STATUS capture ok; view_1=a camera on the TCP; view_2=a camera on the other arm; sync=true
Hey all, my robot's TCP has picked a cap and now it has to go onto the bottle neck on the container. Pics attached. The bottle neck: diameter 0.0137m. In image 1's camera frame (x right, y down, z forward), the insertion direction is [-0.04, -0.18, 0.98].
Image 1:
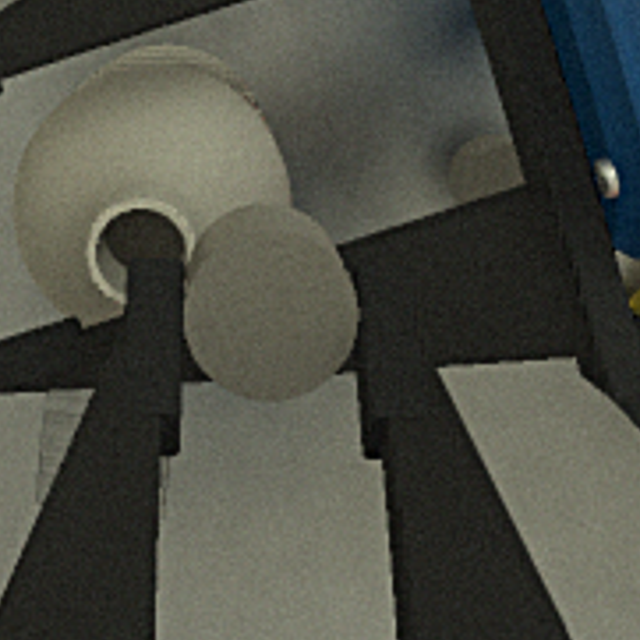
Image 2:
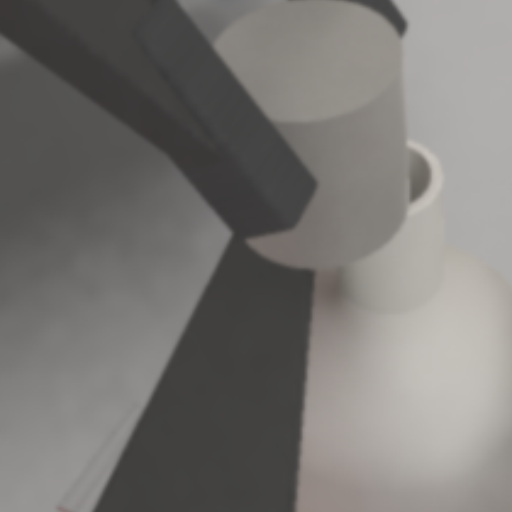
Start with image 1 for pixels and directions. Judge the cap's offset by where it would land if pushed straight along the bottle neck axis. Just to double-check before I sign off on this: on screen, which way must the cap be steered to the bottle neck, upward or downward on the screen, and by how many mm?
Upward, 1.4 mm
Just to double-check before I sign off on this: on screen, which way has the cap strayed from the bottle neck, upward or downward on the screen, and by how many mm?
Downward, 1.4 mm
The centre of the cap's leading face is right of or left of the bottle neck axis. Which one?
right
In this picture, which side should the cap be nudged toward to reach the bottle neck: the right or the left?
It should be nudged toward the left.
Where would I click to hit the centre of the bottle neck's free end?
(141, 253)
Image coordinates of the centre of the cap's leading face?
(264, 280)
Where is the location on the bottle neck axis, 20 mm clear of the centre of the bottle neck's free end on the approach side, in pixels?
(133, 285)
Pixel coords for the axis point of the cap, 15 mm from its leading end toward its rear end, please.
(269, 307)
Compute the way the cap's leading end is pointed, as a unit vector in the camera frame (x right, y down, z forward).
[-0.04, -0.18, 0.98]
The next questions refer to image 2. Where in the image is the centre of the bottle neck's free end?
(385, 175)
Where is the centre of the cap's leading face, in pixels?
(322, 202)
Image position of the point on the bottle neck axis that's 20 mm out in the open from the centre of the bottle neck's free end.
(376, 45)
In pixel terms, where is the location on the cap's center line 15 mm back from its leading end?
(310, 95)
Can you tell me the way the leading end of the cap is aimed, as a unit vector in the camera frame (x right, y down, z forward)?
[0.01, 0.77, 0.64]
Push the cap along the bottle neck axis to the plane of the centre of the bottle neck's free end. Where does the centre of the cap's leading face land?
(330, 264)
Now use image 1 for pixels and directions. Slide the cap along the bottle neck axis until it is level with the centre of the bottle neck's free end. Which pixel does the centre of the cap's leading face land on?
(261, 264)
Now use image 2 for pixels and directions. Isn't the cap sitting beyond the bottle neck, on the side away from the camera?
No
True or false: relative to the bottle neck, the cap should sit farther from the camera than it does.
True
